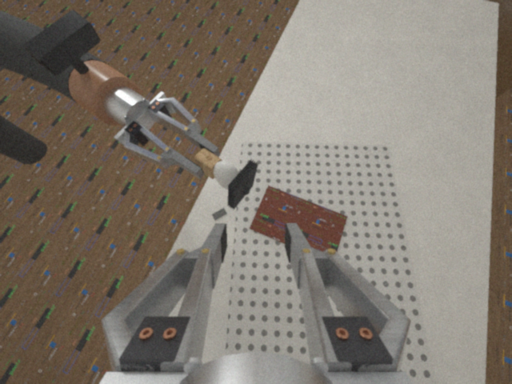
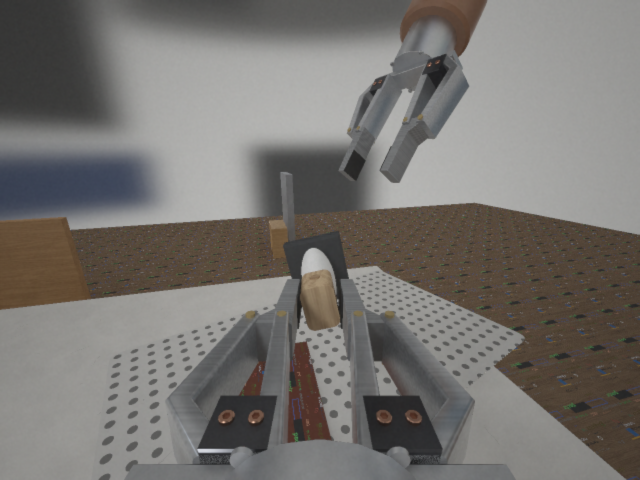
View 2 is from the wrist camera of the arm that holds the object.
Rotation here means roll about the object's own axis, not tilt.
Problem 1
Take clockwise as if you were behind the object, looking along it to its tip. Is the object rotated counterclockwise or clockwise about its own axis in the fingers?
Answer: counterclockwise
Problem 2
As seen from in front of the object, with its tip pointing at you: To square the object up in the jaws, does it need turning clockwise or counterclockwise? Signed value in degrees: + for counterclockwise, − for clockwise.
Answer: +13
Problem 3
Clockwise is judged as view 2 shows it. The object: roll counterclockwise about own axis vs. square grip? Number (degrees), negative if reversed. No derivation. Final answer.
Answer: +13
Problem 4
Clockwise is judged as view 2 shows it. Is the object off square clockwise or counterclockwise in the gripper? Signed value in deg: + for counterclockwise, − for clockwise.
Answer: +13
